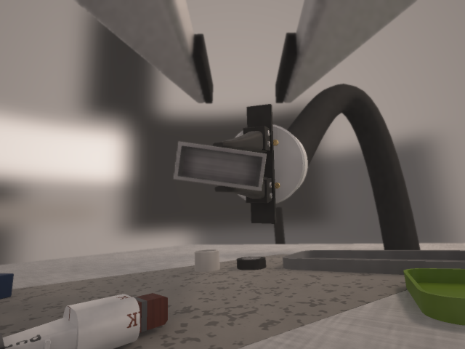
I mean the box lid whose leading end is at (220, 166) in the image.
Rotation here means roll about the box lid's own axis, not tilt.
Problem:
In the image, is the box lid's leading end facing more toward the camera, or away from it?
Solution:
Toward
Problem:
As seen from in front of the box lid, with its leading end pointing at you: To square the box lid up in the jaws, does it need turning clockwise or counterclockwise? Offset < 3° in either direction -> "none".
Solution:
Counterclockwise
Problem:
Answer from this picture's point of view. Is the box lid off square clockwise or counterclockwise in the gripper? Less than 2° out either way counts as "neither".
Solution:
Clockwise
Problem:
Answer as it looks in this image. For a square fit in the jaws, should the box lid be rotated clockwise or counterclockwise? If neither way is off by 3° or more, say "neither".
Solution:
Counterclockwise
